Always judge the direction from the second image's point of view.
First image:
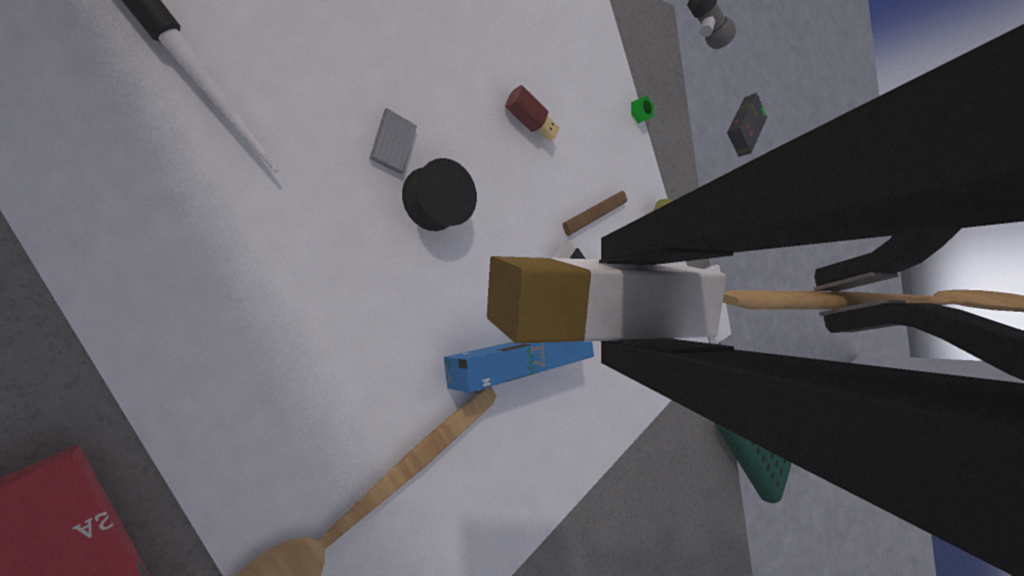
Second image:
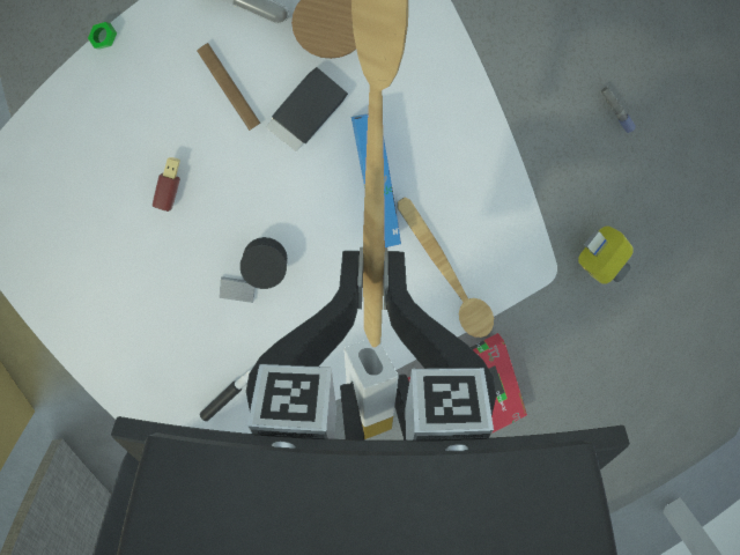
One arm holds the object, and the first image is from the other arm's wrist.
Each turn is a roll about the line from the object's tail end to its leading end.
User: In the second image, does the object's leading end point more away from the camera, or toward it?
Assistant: Away

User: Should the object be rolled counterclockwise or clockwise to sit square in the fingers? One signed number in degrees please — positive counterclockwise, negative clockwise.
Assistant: -24

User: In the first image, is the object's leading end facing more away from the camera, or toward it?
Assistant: Toward
